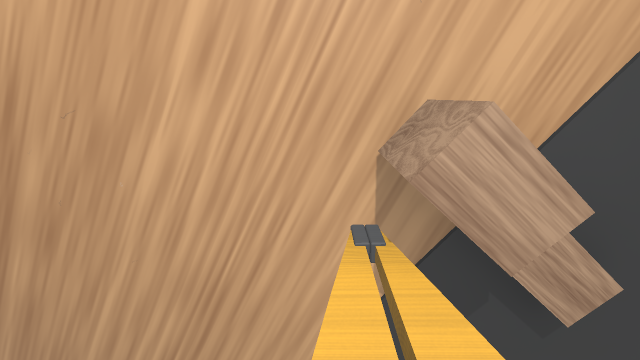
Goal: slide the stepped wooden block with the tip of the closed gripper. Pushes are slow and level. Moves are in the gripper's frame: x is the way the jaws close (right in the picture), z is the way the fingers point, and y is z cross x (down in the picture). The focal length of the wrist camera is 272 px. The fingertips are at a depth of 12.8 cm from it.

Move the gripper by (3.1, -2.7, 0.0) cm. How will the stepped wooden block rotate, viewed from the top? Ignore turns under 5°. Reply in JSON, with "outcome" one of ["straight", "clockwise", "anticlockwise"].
{"outcome": "clockwise"}
